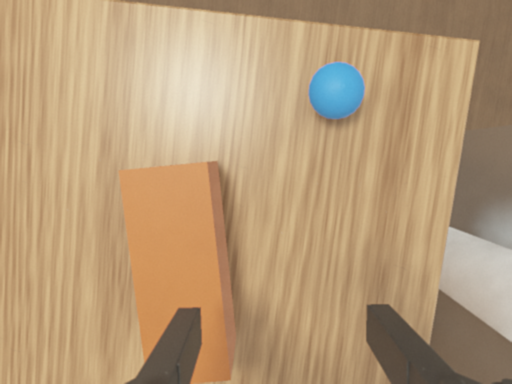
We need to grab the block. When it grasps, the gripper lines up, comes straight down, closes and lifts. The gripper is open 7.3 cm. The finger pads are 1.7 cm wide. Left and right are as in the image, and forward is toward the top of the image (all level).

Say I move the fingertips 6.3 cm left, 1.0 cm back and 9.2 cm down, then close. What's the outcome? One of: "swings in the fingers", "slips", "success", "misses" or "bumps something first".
success

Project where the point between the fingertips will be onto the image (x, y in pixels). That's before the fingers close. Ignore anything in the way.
(185, 277)

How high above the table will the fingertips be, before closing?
2.2 cm

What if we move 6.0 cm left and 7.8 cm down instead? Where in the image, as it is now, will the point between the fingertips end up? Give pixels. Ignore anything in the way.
(185, 268)

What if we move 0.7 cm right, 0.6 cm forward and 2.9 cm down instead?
(293, 287)

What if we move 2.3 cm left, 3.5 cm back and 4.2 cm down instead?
(236, 349)

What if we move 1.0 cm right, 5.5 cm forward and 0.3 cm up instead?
(309, 201)
